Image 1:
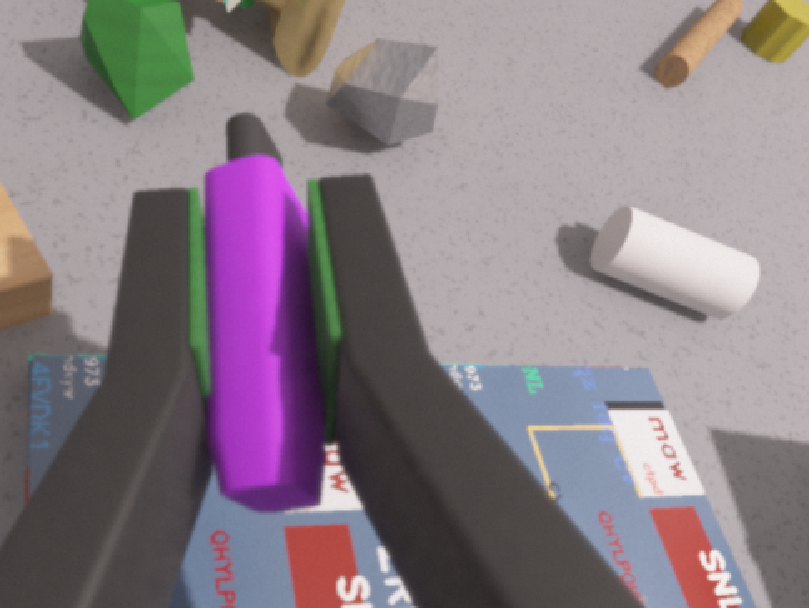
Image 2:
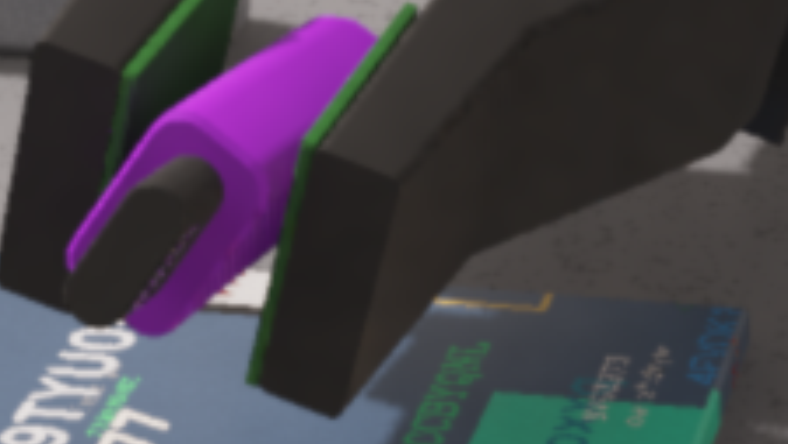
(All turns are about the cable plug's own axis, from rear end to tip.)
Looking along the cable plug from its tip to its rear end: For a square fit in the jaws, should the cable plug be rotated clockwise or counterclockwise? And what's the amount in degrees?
counterclockwise, 18.5°
